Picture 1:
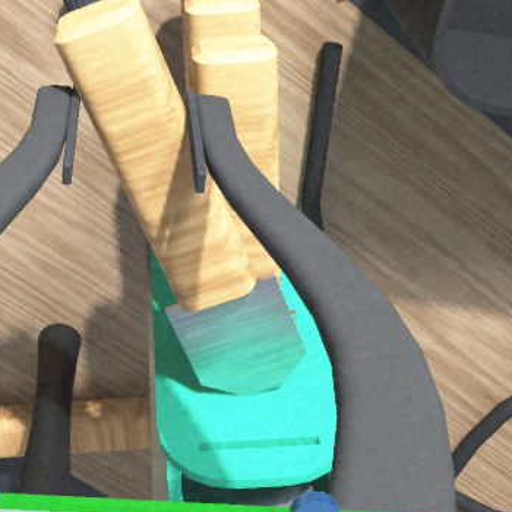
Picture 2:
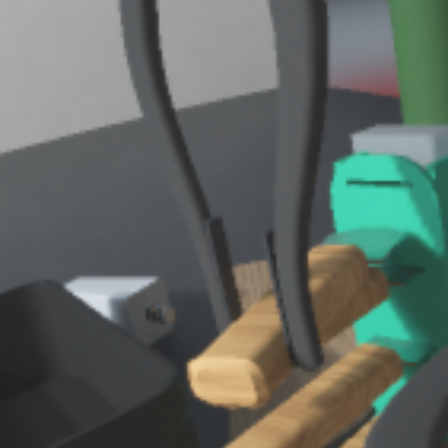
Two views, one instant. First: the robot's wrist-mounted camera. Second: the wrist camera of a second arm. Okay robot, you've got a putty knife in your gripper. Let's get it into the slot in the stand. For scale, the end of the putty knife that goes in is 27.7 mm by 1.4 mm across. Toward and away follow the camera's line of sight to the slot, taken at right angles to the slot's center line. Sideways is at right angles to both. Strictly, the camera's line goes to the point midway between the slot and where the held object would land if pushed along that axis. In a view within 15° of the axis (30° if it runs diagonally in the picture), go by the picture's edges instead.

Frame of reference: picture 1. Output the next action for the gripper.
Swing the putty knife's back end 17° right and 2° to the far side, pivoting on its leading end. Move the putty knife 1.4 mm left and 15.7 mm to the near side. Then push it straight in.
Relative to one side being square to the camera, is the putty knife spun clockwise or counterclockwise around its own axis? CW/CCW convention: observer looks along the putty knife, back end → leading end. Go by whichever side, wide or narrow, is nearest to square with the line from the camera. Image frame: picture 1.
Clockwise
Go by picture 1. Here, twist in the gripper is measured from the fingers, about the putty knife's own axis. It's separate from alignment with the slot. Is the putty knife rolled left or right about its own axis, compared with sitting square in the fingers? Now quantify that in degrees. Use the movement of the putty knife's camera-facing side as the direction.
0°
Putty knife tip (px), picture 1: (263,389)
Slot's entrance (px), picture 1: (259,443)
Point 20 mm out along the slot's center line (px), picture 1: (257,379)
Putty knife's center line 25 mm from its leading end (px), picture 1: (230,316)
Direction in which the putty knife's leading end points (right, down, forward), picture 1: [0.38, 0.84, 0.38]
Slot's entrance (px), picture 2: (378,184)
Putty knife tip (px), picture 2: (374,227)
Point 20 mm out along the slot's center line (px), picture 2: (342,201)
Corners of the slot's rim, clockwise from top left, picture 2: (345,179), (411,182), (412,189), (346,186)
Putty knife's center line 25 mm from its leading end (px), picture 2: (350,253)
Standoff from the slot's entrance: 1.6 mm
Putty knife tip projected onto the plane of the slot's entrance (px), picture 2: (377,226)
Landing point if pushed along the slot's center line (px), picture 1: (263,394)
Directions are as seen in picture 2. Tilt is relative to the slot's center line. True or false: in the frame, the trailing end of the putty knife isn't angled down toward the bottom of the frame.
False
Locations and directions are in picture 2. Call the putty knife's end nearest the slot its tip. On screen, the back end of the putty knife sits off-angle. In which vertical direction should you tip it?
Up
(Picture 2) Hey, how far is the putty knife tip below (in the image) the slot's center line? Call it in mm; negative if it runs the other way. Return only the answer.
12.8
